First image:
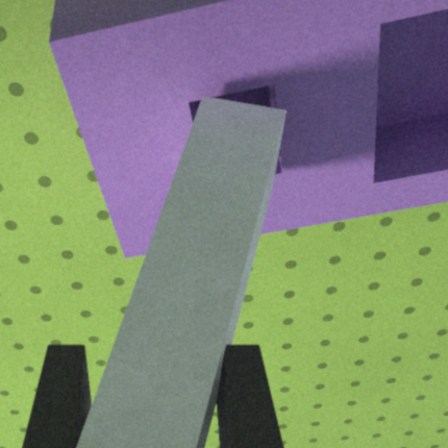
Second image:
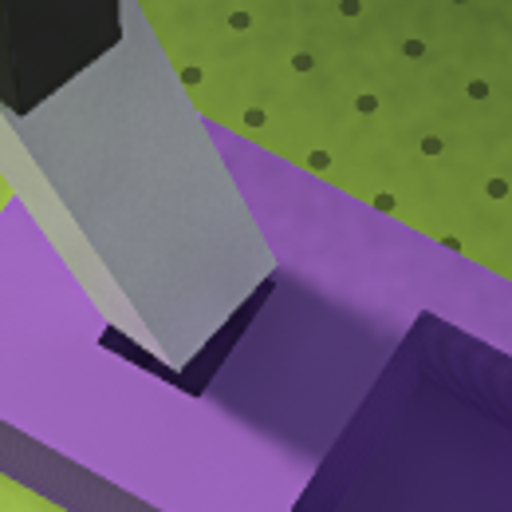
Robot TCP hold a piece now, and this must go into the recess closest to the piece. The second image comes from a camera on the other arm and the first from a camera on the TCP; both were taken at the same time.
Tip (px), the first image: (239, 144)
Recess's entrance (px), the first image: (237, 139)
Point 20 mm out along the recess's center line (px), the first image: (247, 204)
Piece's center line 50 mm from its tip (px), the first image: (174, 357)
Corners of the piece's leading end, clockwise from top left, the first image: (202, 95), (286, 109), (272, 188), (198, 175)
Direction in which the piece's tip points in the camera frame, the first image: [0.26, -0.85, 0.46]
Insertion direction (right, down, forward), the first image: [-0.02, -0.80, 0.59]
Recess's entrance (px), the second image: (187, 313)
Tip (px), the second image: (190, 292)
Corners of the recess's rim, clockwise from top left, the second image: (176, 228), (277, 283), (197, 400), (95, 342)
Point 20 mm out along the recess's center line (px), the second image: (169, 223)
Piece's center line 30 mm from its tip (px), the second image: (91, 132)
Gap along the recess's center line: 3.6 mm
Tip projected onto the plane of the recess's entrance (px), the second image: (193, 307)
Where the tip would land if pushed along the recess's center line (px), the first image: (238, 134)
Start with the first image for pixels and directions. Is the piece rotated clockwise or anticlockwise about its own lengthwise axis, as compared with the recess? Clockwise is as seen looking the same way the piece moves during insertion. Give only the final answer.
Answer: Clockwise
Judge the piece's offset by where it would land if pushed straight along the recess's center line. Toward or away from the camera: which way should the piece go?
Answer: Away from the camera
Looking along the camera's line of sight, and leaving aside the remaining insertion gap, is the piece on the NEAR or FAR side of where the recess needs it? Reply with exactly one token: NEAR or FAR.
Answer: NEAR
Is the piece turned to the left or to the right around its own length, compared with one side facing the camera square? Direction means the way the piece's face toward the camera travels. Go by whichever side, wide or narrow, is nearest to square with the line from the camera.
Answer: Left
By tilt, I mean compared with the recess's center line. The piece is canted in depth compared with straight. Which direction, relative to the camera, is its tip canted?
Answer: Toward the camera
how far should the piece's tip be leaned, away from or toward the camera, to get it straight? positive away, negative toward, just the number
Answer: +3.9°
